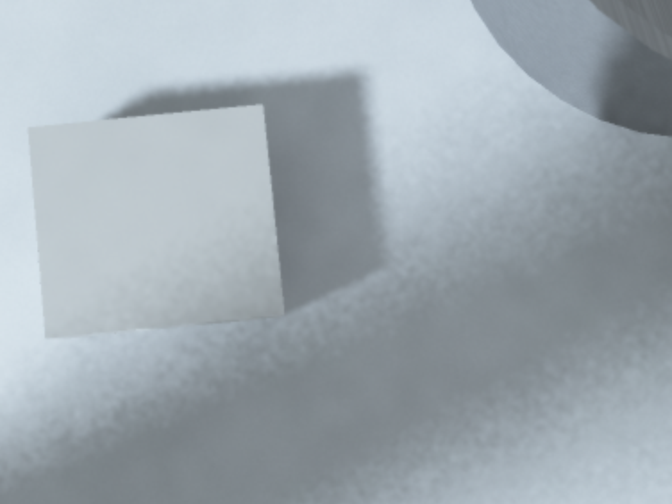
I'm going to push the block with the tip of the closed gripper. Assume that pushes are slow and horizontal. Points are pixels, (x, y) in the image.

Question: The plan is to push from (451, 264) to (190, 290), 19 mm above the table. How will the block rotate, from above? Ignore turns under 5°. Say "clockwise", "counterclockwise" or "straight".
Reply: clockwise
